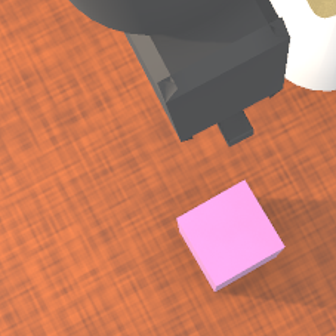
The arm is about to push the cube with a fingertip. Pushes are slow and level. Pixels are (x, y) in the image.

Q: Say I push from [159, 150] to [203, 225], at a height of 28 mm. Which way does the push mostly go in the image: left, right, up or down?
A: down

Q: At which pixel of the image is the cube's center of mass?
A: [228, 238]

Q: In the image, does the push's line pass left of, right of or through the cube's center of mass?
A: Left of it

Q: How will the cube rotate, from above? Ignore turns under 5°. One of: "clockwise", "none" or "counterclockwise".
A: counterclockwise
